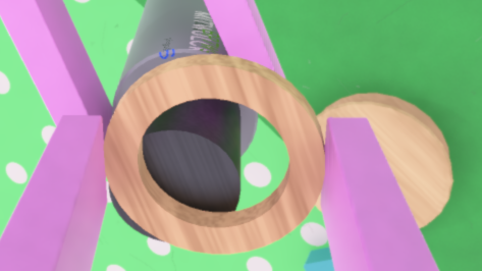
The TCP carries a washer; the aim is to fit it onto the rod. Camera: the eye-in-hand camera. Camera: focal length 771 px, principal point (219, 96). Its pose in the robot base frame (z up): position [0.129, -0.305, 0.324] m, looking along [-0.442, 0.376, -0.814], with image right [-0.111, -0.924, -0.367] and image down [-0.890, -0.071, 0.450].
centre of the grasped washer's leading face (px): (215, 151)
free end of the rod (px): (174, 188)
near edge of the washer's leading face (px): (226, 54)
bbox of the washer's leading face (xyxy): [108, 53, 323, 237]
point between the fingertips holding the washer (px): (214, 162)
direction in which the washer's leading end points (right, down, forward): [0.09, -0.46, 0.88]
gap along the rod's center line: 1.4 mm
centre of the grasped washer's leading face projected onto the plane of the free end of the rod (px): (215, 148)
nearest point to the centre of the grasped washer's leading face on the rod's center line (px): (173, 192)

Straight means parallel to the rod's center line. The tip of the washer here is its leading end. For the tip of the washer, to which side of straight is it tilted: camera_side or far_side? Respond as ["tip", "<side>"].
["tip", "camera_side"]

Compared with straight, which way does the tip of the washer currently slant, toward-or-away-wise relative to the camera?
Toward the camera

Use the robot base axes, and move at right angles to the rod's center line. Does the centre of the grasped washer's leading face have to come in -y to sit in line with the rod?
no

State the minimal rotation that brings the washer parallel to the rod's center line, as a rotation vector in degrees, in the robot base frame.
[4, 1, 0]

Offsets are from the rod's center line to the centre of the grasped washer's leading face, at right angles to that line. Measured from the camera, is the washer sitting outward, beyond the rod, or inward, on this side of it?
Inward

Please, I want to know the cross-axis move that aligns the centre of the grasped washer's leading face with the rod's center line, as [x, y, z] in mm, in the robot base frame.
[-7.7, 7.9, 3.0]

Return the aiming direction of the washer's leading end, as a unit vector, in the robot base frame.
[0.01, 0.29, -0.96]

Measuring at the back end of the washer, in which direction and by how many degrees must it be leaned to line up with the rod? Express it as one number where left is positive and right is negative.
-3.2°

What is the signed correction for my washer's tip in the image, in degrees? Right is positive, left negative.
-3.2°
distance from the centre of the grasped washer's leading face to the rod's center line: 11.5 mm
